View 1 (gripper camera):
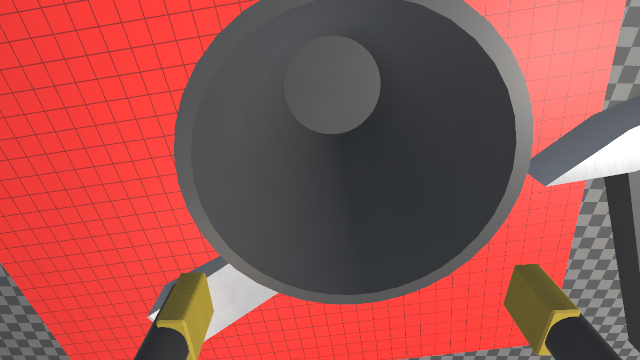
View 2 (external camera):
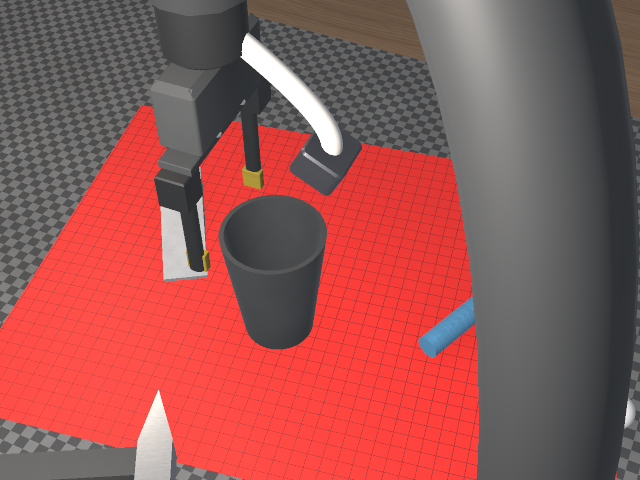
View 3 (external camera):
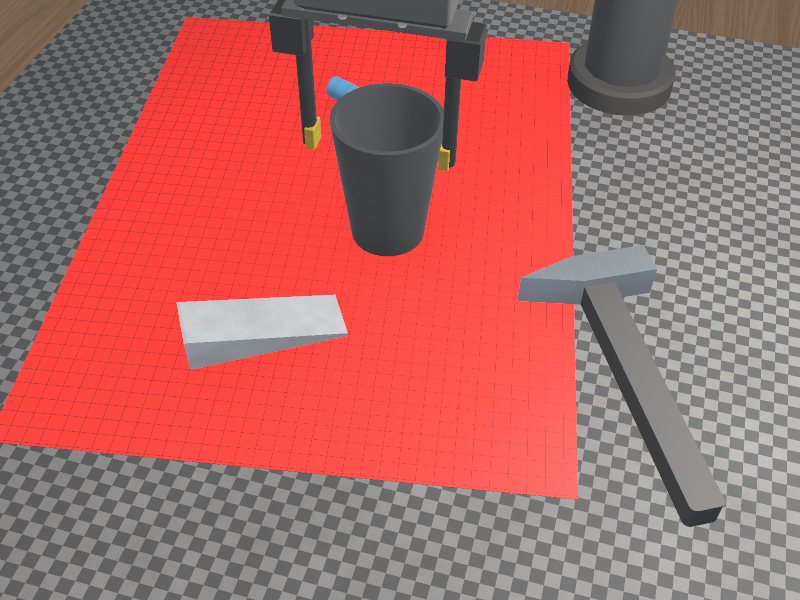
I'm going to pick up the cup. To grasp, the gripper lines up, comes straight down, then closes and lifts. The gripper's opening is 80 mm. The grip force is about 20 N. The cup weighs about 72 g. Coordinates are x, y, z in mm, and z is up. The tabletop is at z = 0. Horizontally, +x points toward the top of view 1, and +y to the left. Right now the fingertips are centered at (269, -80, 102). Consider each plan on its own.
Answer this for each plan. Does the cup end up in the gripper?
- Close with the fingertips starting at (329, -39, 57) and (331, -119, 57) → No
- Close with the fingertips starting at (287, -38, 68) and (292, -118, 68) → Yes
